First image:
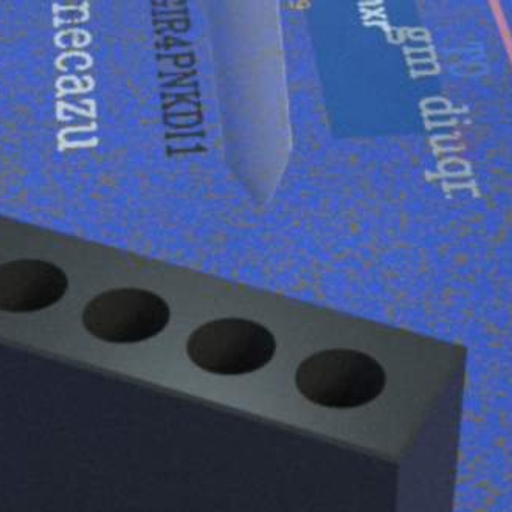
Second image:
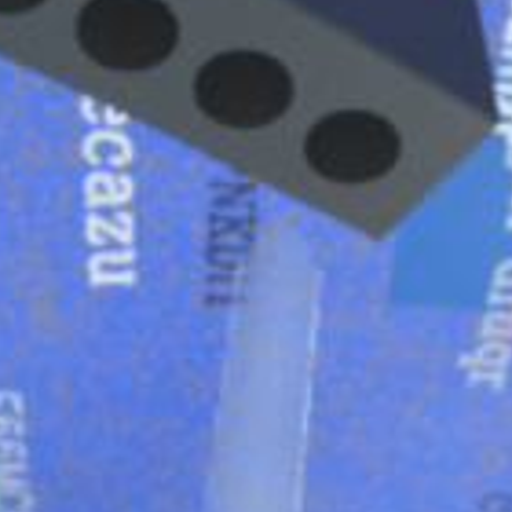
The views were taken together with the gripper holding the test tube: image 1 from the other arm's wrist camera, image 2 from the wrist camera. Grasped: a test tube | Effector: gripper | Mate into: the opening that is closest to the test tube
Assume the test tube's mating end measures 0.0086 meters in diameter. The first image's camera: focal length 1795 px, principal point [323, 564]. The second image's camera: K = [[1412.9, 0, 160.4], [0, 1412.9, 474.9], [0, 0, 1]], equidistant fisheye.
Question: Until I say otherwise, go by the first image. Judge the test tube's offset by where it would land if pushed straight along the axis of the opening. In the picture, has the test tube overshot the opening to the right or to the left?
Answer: It has overshot to the right.
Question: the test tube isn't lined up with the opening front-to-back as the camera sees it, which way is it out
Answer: back, away from the camera
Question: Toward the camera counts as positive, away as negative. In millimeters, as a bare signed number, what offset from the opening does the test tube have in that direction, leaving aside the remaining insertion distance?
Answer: -0.6
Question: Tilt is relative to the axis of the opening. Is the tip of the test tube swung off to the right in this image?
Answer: Yes.
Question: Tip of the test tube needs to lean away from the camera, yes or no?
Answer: No
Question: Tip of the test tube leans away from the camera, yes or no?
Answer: Yes
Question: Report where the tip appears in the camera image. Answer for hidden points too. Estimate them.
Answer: [262, 199]
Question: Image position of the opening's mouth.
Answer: [231, 346]
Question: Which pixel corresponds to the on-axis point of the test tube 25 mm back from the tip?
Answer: [243, 28]
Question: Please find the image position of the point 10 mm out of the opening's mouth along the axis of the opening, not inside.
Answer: [229, 287]
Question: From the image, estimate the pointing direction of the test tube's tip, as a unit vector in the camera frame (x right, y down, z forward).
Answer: [0.06, 0.64, 0.77]
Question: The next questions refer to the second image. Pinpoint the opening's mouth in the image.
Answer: [243, 89]
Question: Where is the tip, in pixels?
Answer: [284, 219]
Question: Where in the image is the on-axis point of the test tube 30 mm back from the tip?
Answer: [259, 445]
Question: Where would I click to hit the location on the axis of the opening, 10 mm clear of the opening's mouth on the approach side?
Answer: [242, 142]
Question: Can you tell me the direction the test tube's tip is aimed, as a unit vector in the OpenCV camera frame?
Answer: [0.13, -0.82, 0.55]
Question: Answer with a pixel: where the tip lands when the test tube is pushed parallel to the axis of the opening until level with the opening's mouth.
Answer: [282, 89]
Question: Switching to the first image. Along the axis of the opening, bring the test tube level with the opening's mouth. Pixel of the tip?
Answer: [265, 342]
